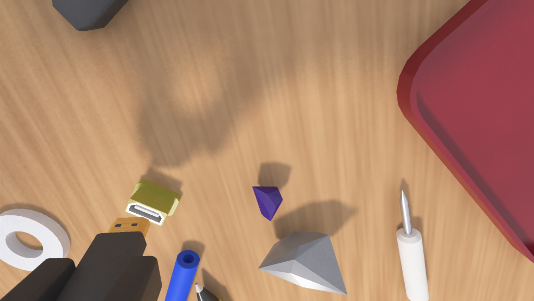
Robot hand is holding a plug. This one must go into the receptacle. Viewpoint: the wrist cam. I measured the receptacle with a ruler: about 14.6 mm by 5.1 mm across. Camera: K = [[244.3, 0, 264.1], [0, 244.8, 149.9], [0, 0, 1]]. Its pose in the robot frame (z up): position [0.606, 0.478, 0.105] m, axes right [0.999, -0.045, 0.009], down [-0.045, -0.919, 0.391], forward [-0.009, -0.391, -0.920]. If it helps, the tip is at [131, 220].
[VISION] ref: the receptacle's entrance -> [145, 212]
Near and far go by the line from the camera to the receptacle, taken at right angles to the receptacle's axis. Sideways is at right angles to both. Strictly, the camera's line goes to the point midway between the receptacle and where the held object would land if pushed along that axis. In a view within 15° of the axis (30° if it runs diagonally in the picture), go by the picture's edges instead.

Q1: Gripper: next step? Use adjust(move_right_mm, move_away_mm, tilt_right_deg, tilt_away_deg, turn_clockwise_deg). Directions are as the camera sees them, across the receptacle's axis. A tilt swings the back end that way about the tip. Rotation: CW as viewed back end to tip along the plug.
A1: adjust(2.8, 1.9, -8, -4, 29)

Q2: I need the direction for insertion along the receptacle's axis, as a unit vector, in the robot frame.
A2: [0.00, 0.00, -1.00]

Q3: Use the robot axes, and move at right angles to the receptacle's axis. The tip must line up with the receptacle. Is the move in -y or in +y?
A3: -y

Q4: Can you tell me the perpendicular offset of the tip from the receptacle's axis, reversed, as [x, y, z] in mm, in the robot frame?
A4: [0.9, -3.3, 0.0]

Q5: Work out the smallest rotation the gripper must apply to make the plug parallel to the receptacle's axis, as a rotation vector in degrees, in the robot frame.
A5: [-9, -3, 0]

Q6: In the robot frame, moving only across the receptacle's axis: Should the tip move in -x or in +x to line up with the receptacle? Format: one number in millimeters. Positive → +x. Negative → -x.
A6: +1
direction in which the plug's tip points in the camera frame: [-0.08, -0.52, 0.85]
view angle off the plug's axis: 51.0 degrees
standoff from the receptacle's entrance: 9 mm
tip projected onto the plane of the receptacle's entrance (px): [142, 206]
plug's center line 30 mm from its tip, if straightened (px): [82, 286]
